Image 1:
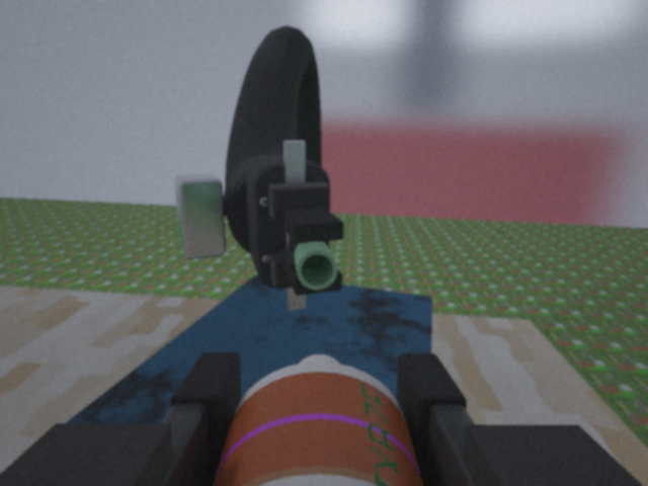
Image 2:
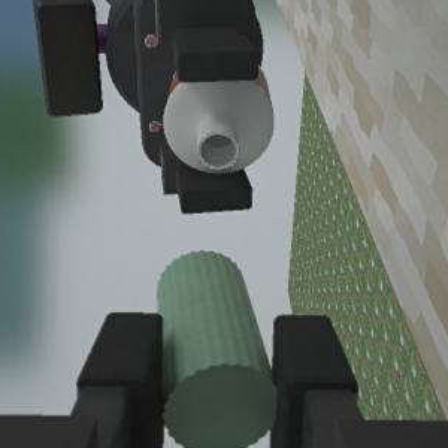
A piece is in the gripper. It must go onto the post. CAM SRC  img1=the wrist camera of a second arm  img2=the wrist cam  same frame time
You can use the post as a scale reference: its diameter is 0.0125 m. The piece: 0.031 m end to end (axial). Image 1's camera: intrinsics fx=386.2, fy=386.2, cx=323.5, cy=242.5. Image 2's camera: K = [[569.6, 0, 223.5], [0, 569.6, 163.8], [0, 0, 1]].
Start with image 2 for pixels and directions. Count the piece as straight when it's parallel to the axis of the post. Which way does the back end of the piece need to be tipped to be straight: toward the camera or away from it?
The back end needs to be tipped away from the camera.

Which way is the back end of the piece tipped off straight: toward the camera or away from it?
The back end is tipped toward the camera.

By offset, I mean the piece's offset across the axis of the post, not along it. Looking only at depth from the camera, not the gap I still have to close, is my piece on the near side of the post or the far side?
It's on the near side.

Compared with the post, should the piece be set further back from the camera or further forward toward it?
Further back

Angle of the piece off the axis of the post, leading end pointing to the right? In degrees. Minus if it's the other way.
-8

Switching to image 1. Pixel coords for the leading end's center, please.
(317, 270)

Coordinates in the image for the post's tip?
(319, 375)

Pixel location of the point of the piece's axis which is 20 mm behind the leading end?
(313, 259)

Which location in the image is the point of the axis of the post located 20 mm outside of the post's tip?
(319, 332)

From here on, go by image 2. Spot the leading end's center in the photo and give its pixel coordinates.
(200, 288)

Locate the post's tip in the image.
(218, 150)

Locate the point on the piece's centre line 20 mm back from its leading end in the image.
(213, 359)

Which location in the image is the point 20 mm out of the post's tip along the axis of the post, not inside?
(217, 183)

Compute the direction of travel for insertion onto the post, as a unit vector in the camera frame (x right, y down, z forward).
[0.00, -0.45, 0.89]

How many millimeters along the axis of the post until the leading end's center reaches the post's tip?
63.6 mm

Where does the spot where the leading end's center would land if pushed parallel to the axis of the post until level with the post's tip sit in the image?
(209, 147)

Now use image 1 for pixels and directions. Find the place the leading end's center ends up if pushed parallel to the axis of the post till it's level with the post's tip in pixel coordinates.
(314, 366)

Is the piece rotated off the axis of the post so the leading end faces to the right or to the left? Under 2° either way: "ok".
Right

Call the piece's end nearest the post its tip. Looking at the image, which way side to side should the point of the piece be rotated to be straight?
Left

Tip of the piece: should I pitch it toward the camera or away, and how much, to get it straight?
Away, 8°

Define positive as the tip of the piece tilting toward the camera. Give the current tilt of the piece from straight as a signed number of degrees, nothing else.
8
